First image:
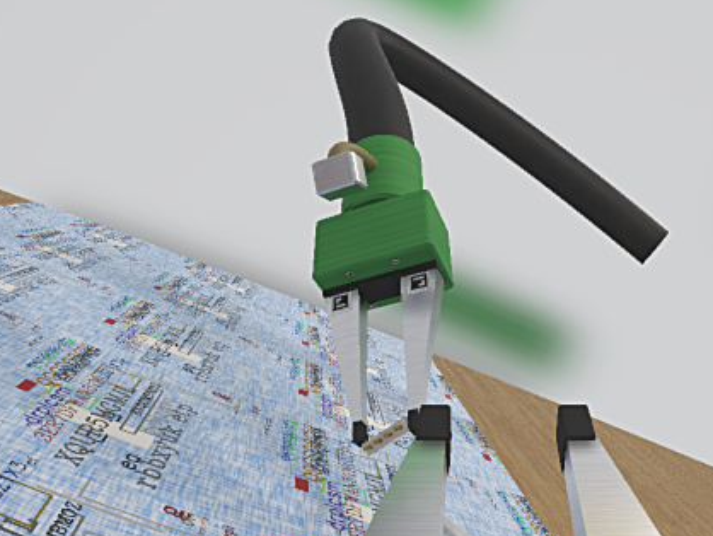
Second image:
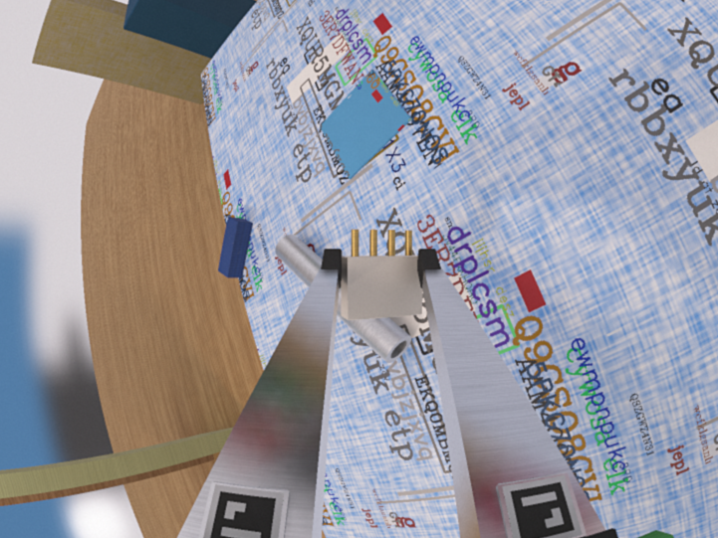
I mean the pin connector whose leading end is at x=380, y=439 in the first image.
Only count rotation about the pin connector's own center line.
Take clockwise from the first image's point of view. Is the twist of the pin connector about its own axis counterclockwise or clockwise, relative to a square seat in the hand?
Counterclockwise
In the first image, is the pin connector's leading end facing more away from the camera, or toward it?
Toward
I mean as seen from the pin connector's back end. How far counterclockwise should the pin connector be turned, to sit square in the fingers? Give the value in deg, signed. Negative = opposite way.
20
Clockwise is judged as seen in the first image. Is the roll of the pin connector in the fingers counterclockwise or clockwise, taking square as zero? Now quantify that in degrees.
Counterclockwise, 20°
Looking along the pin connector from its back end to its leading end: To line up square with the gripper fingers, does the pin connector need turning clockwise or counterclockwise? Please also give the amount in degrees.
Counterclockwise, 20°
